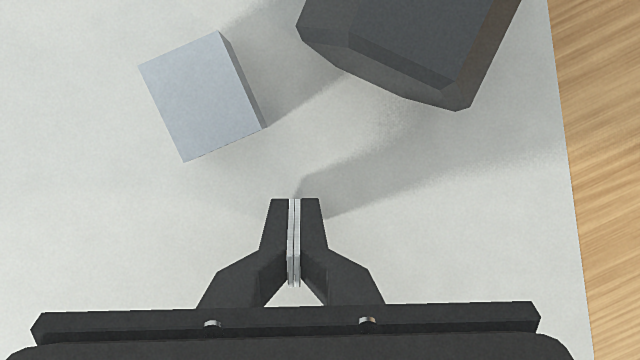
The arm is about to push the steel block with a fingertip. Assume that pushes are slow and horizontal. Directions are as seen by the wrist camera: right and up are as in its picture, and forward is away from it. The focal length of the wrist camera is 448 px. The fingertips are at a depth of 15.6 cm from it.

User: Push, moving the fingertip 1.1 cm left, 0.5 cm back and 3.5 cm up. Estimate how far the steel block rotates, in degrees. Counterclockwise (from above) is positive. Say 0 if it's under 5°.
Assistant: 23
